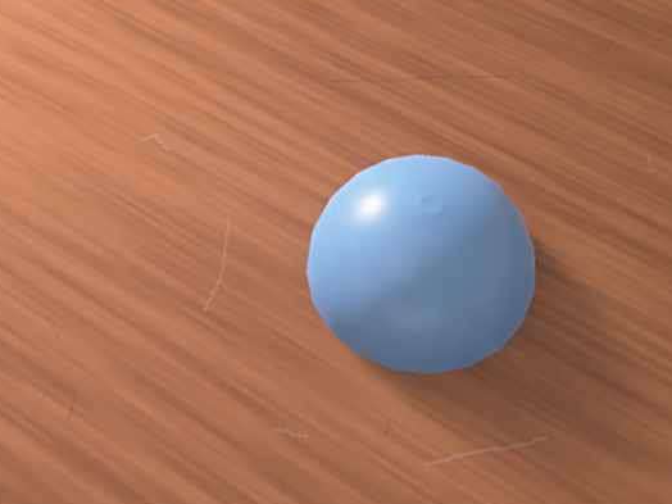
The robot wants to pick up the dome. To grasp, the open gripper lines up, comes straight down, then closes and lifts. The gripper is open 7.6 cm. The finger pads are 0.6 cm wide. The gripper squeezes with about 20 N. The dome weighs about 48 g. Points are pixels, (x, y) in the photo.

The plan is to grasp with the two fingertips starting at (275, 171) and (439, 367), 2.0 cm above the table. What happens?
It slips out as the fingers close.
